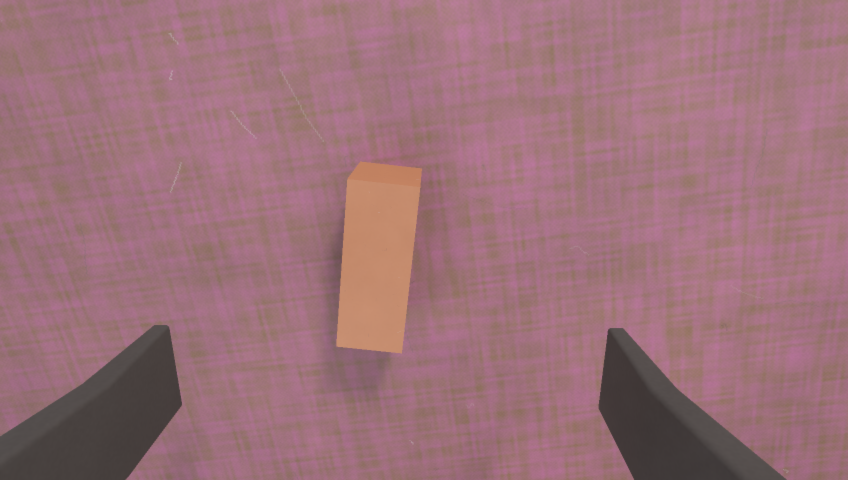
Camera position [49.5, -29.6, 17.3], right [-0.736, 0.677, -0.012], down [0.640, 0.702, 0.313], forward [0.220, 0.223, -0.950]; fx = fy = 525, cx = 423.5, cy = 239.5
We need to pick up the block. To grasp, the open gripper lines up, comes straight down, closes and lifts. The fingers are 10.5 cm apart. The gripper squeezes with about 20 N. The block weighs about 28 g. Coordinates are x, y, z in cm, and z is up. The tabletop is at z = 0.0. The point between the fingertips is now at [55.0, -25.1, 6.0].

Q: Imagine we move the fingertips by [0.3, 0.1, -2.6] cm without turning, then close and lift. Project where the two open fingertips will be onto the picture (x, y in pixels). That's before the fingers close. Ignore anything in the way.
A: [214, 327] and [569, 329]

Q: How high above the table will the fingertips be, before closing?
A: 3.4 cm

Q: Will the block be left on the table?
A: Yes.

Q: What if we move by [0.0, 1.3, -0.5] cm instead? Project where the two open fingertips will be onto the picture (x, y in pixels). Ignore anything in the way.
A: [223, 389] and [627, 393]

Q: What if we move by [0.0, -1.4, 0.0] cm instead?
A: [129, 328] and [566, 331]
